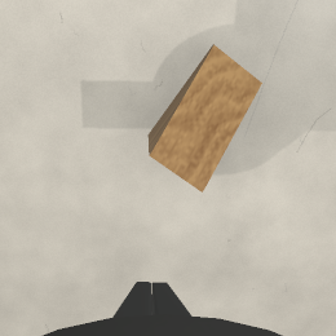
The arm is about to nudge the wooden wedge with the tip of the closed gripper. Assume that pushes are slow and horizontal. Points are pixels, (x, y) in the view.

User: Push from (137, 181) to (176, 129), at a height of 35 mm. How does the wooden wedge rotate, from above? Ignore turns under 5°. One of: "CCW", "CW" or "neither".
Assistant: CW
